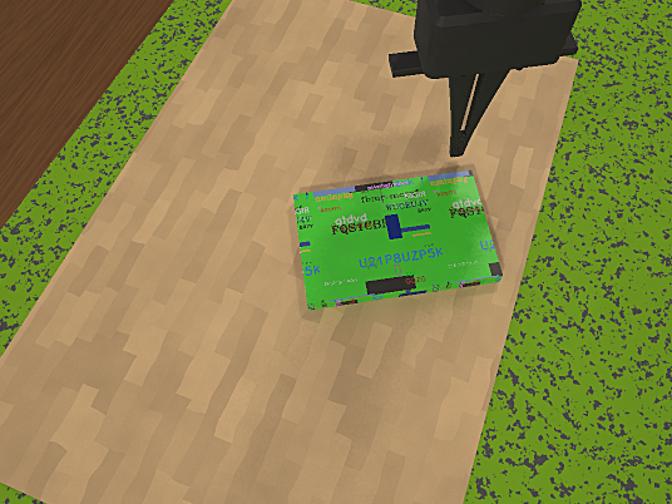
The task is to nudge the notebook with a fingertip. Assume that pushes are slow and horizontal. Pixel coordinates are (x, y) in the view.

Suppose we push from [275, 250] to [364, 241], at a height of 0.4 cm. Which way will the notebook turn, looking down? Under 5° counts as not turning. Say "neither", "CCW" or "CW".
neither

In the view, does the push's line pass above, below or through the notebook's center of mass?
Through it

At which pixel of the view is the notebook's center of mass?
[393, 237]

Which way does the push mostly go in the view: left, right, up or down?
right
